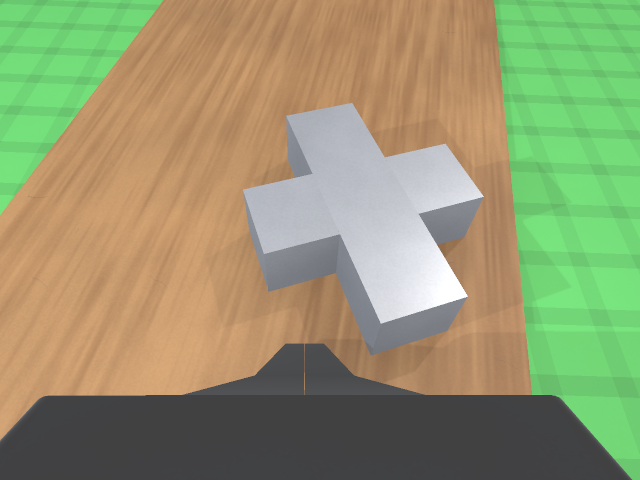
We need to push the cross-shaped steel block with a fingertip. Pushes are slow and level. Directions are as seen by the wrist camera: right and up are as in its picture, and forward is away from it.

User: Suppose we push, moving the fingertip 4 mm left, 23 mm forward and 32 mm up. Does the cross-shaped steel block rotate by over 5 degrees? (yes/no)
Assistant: yes
